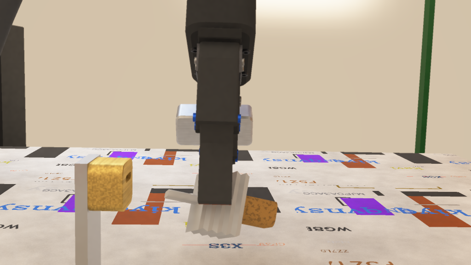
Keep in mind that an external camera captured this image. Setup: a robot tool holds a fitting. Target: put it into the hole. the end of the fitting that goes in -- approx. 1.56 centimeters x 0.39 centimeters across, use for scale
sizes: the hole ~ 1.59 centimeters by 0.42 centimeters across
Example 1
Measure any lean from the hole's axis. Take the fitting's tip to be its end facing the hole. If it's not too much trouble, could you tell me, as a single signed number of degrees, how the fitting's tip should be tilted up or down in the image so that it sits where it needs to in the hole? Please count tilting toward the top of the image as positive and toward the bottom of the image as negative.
-10.4°
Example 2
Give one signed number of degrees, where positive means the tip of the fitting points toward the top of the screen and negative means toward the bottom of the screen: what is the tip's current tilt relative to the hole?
10.4
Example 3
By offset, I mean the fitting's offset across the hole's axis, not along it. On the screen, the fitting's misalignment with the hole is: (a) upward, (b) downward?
(b) downward
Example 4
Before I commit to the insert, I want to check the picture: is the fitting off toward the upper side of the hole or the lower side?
It's off toward the lower side in the picture.
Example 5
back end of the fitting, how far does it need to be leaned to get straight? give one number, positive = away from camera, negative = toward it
-12.9°
